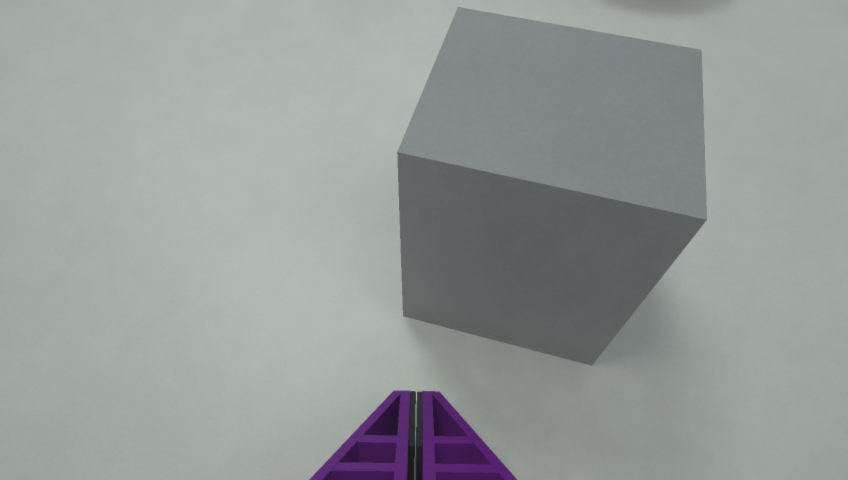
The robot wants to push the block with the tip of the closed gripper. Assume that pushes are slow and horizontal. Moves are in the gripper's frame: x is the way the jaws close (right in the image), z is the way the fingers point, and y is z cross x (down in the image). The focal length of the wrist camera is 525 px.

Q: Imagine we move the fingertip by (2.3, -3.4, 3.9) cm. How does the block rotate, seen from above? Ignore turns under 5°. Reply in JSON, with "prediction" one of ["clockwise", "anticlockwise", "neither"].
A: {"prediction": "clockwise"}

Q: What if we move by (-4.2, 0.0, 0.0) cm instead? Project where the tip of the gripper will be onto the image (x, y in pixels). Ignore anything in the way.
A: (220, 408)
